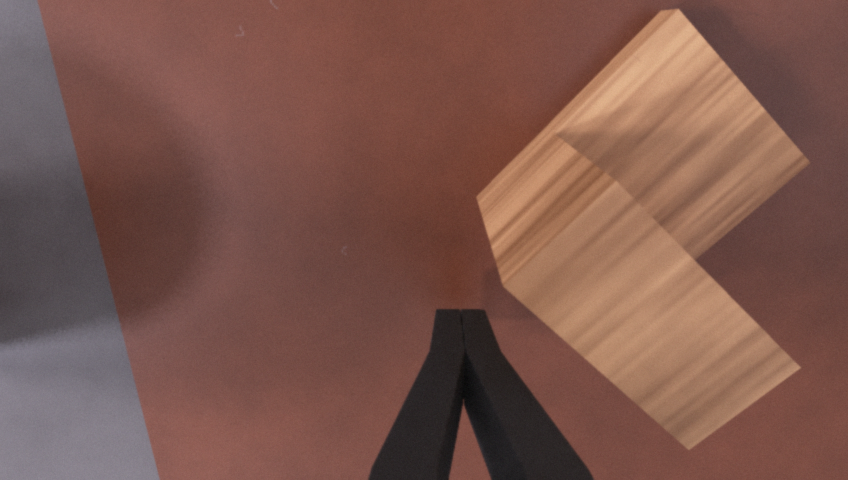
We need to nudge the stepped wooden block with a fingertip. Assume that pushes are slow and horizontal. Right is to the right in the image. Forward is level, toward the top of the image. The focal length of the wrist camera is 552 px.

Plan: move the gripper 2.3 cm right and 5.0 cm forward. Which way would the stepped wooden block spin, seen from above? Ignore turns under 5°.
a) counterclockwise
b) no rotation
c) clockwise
c

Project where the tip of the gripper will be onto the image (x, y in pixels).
[547, 170]
